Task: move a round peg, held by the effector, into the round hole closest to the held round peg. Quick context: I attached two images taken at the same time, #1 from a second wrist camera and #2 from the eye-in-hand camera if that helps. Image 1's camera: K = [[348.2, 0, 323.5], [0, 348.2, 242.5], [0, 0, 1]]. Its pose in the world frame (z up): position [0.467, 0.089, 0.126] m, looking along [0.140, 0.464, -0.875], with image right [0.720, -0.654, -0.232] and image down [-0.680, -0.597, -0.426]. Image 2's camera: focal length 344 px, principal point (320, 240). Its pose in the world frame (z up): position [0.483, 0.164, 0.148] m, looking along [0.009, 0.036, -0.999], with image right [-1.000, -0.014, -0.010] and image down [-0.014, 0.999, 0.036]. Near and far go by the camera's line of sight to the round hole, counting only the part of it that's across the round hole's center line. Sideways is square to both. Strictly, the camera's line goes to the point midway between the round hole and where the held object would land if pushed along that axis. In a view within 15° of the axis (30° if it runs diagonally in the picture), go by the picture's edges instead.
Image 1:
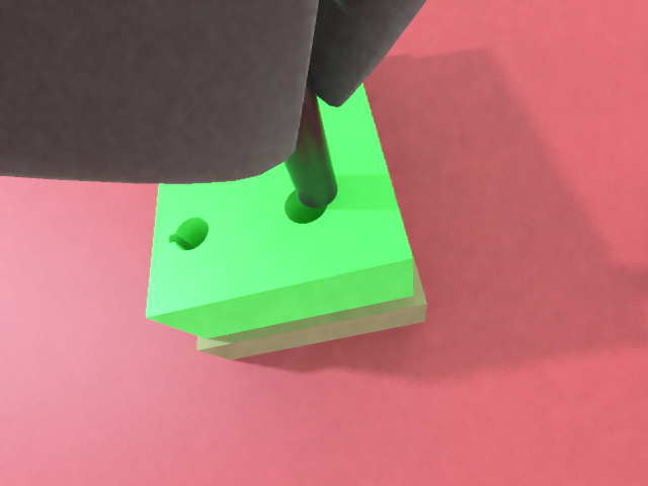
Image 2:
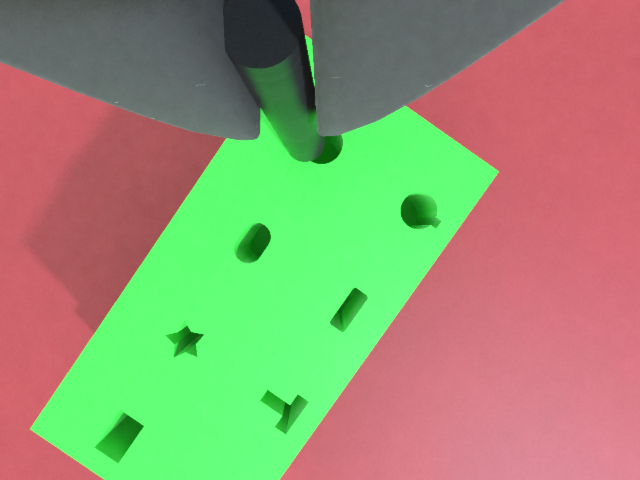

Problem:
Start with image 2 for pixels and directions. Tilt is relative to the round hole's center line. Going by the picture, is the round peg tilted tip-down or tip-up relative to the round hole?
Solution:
tip-down
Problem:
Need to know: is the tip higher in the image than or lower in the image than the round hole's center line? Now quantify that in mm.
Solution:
lower, 0.1 mm
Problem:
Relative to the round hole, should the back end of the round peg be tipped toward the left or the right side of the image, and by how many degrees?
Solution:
Toward the right side, 3 degrees
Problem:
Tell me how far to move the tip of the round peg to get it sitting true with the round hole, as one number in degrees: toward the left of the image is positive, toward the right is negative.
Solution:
3°
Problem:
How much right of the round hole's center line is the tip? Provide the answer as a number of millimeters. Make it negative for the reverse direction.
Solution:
-4.6
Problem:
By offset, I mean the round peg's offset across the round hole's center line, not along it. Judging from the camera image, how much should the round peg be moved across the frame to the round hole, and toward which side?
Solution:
4.6 mm toward the right
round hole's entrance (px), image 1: (305, 203)
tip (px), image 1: (317, 190)
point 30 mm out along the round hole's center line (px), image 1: (261, 119)
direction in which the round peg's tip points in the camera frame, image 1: [0.17, 0.44, 0.88]
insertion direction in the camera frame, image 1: [0.23, 0.43, 0.87]
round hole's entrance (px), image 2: (321, 142)
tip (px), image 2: (304, 142)
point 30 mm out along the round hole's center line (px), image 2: (320, 103)
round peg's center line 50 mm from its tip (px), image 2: (263, 34)
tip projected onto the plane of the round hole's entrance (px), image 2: (305, 143)
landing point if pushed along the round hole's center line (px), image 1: (318, 192)
